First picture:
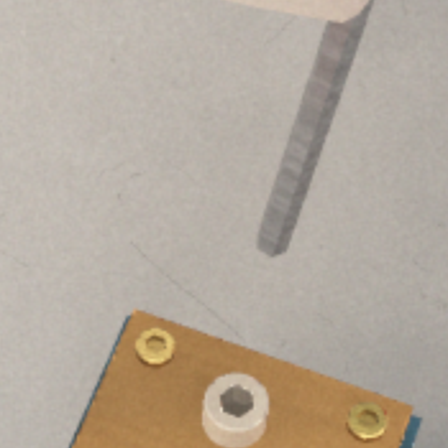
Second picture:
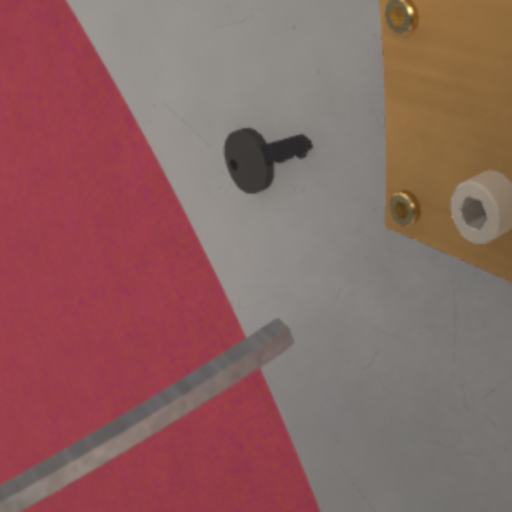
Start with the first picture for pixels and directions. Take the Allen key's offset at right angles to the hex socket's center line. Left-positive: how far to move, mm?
1.6 mm
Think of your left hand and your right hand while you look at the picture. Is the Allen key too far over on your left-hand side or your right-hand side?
It's too far over on the right-hand side.
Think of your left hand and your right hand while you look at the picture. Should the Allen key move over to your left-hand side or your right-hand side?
It should move over to the left-hand side.
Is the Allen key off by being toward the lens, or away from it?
Away from the lens, 3.6 mm.
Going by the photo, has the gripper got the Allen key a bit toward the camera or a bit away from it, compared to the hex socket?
A bit away from the camera, 3.6 mm.
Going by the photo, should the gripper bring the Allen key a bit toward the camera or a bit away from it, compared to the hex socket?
A bit toward the camera, 3.6 mm.
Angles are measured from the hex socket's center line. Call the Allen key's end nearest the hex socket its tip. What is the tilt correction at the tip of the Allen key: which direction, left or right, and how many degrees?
Right, 7°
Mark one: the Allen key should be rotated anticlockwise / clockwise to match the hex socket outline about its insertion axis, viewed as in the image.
anticlockwise
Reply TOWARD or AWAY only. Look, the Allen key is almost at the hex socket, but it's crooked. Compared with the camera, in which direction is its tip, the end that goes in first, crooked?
TOWARD
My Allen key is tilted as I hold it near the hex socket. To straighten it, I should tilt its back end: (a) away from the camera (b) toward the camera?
b
